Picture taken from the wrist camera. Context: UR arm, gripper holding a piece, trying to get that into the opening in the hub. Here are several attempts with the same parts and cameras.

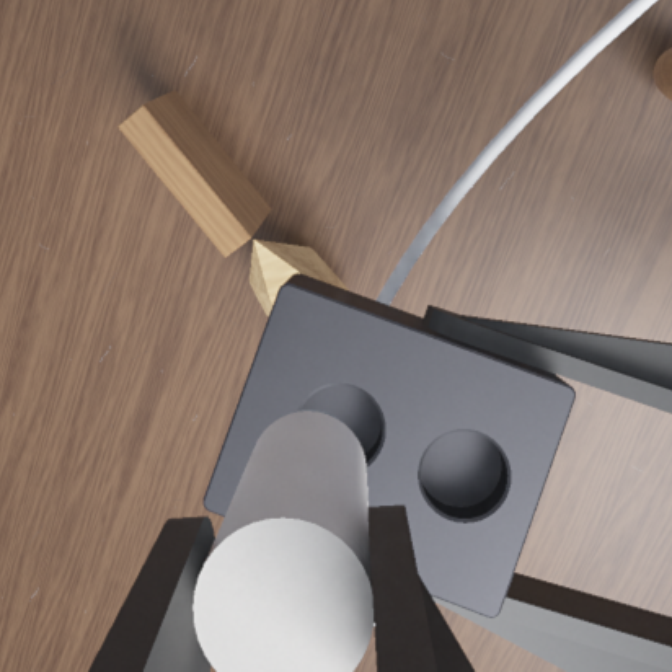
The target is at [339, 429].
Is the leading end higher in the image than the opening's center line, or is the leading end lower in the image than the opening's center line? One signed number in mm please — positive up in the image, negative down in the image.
1.9

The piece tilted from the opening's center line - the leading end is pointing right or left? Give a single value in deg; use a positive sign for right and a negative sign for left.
0
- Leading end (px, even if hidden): [310, 456]

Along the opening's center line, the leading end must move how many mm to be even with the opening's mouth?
Hard to tell when looking along the axis: roughly 25 to 45 mm. A side view would help.

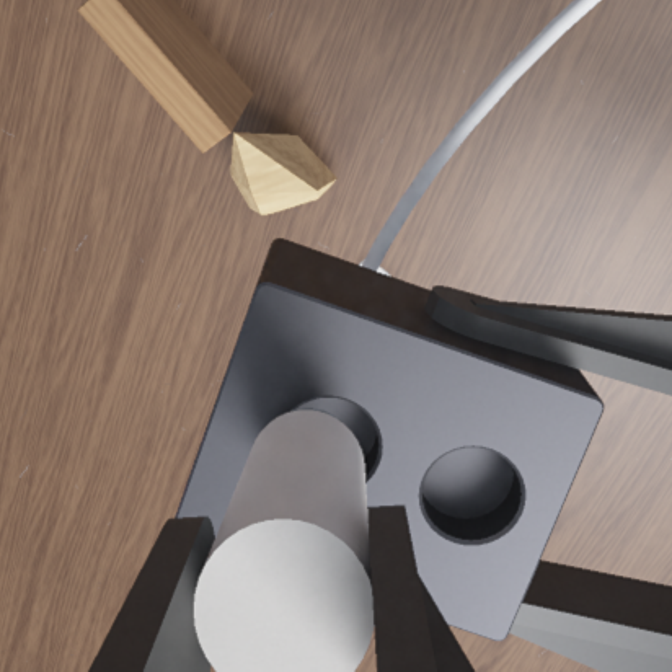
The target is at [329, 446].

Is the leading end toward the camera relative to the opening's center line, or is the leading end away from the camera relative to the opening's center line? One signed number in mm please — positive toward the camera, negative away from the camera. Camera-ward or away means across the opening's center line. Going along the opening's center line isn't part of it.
-0.4

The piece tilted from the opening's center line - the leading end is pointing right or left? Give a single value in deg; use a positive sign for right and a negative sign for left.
1
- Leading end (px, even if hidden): [308, 455]
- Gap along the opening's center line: 3.0 mm

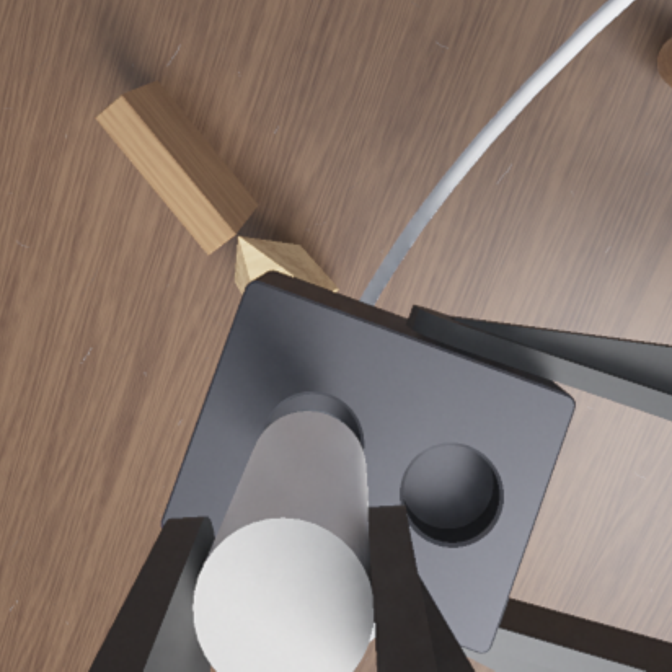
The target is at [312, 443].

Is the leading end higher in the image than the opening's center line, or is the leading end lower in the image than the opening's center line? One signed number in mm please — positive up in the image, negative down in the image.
0.0

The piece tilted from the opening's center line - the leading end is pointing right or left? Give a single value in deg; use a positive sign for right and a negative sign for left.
0
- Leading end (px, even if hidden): [310, 456]

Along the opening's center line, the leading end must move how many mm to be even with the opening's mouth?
Hard to tell when looking along the axis: roughly 6 to 24 mm. A side view would help.

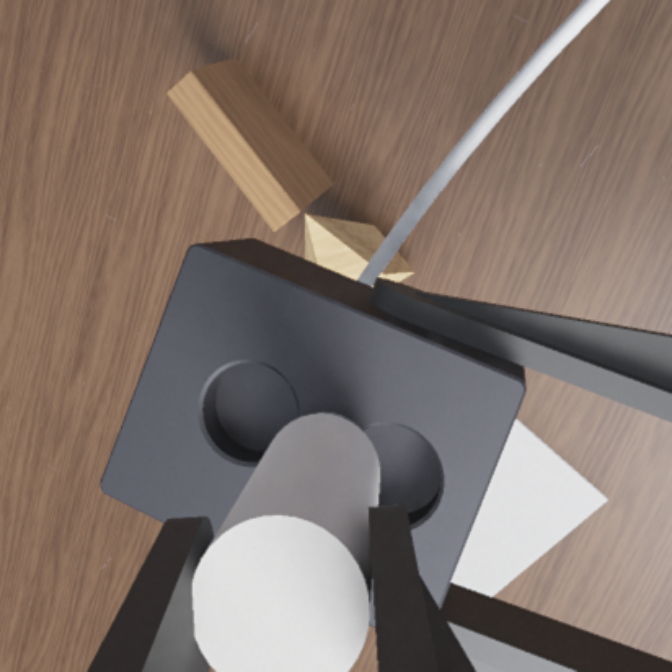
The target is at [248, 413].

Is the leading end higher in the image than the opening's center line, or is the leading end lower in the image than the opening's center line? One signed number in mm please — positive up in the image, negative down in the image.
-7.1

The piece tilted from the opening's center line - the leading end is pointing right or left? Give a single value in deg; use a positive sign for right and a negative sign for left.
-7
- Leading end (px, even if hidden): [325, 459]
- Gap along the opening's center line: 1.1 mm
